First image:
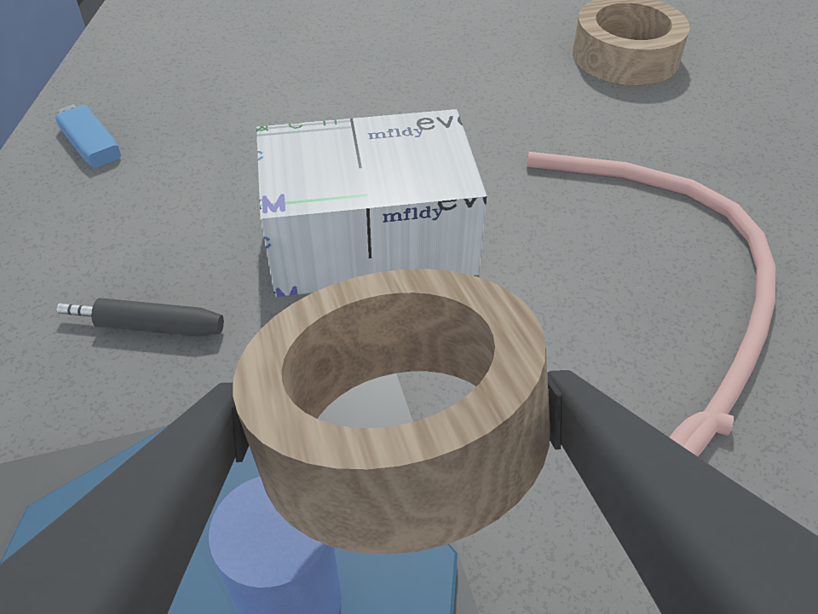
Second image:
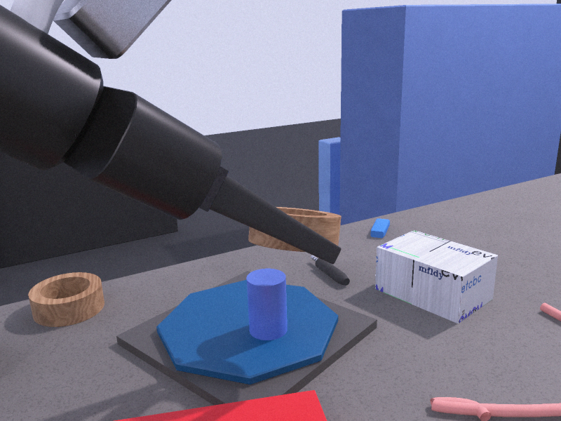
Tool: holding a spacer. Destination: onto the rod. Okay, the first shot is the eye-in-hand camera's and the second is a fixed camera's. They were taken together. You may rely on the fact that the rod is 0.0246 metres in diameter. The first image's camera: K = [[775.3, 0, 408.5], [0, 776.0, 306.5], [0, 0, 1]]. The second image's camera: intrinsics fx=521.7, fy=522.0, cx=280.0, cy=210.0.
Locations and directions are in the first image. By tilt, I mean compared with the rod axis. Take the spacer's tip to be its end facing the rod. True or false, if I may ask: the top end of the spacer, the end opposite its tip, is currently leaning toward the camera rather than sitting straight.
False

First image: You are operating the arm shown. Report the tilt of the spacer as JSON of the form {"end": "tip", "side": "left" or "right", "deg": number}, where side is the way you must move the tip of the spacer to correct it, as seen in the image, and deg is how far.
{"end": "tip", "side": "left", "deg": 6}

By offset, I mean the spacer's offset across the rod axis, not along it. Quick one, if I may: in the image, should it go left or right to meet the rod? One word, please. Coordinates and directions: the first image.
left
